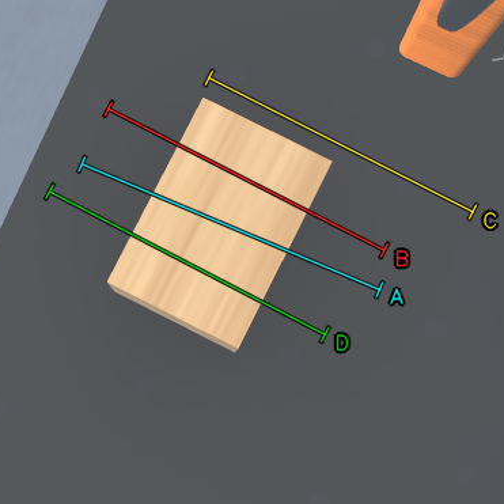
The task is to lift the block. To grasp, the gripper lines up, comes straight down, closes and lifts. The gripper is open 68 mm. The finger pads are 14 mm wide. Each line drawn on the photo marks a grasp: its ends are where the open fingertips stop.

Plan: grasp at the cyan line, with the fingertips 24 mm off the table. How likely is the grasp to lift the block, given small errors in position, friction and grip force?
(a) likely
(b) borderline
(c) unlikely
c
